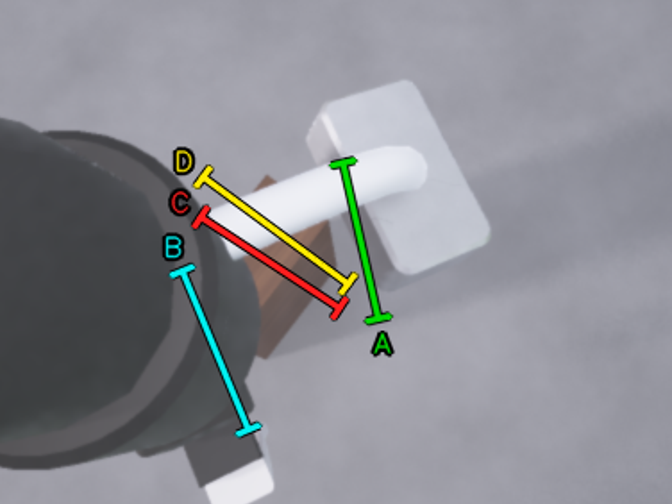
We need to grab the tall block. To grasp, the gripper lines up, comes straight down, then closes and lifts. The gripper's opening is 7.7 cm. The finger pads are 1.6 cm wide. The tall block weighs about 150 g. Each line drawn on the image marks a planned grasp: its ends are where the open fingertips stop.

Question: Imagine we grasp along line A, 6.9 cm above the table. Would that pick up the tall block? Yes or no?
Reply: No
